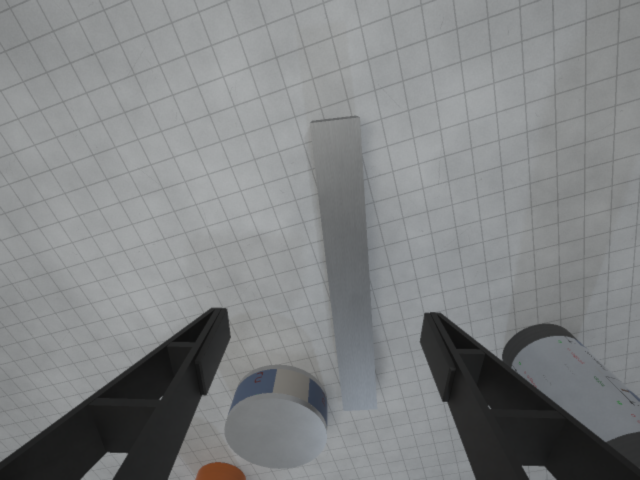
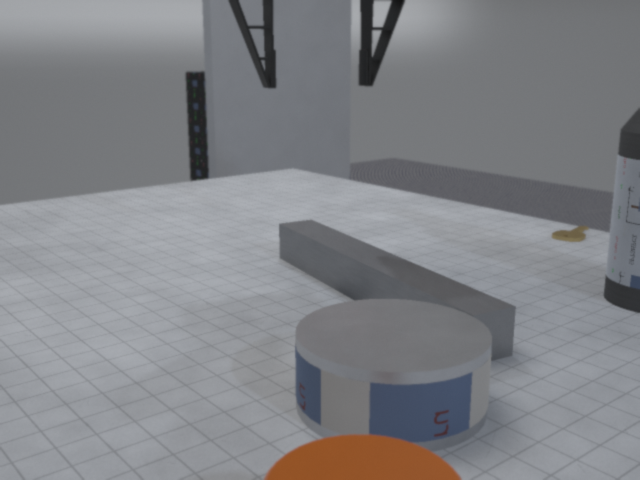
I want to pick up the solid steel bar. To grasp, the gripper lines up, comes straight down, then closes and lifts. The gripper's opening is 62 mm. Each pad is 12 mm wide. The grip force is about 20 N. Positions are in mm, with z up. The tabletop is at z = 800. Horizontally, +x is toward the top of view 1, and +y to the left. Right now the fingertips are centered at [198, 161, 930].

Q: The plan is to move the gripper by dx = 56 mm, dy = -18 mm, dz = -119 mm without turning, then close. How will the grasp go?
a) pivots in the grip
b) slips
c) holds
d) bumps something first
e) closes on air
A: a
